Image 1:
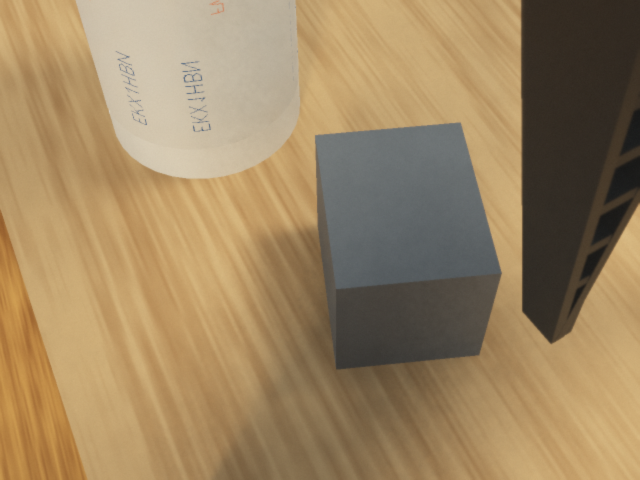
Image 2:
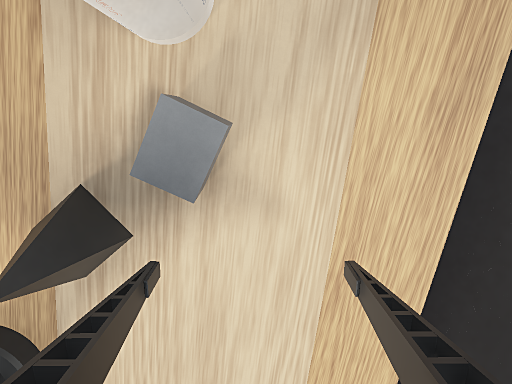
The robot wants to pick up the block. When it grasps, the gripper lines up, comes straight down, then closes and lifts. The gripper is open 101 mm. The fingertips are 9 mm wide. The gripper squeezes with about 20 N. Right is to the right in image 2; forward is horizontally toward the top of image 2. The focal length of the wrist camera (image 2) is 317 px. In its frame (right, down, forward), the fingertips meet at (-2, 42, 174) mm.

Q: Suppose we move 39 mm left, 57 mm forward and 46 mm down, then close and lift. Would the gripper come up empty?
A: No.

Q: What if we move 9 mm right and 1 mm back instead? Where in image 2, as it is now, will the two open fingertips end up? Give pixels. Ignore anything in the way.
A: (177, 270) and (359, 270)

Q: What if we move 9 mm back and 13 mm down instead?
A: (167, 271) and (336, 271)

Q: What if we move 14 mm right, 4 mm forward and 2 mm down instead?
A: (186, 260) and (368, 259)

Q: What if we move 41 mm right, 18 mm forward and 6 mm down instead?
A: (235, 233) and (416, 232)

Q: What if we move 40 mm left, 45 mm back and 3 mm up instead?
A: (94, 343) and (270, 342)

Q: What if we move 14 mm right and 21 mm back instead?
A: (188, 302) and (365, 301)

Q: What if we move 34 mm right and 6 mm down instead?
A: (222, 263) and (399, 262)
